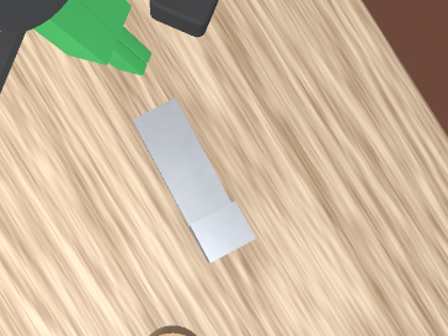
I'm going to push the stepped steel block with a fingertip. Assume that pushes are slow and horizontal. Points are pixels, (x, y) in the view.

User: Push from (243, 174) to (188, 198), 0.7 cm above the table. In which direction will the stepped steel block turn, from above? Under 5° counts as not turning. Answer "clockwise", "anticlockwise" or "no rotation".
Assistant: anticlockwise
